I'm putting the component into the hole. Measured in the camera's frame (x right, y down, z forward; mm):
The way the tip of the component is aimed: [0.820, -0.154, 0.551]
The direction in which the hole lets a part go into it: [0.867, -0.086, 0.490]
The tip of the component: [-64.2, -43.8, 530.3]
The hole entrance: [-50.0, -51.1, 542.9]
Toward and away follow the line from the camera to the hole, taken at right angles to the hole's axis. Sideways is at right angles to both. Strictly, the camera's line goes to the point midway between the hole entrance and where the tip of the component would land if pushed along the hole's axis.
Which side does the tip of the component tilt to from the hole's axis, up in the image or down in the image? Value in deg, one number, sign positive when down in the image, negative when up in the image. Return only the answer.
-3.7
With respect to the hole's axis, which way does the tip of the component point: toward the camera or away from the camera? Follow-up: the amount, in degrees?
Away, 4.6°
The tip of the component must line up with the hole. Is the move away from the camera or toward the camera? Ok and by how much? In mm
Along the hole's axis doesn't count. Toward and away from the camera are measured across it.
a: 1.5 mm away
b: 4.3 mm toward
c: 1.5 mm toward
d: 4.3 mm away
d
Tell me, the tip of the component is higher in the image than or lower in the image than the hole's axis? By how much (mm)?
Lower, 5.4 mm
